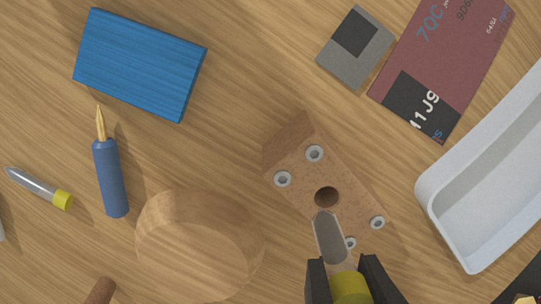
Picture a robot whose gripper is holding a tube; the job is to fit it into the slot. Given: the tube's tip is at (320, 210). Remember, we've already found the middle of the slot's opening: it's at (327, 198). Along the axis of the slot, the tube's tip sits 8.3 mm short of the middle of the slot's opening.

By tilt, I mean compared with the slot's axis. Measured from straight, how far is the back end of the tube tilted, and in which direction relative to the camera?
5°, toward the camera

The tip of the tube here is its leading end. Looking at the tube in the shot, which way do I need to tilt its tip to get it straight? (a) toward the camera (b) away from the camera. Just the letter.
a

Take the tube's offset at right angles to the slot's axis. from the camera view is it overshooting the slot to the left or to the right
to the left

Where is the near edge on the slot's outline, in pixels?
(323, 188)

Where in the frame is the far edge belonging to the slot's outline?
(330, 208)

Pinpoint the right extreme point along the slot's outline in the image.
(339, 194)

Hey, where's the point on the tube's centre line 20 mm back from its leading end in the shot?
(330, 239)

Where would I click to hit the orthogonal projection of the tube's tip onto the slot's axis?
(330, 209)
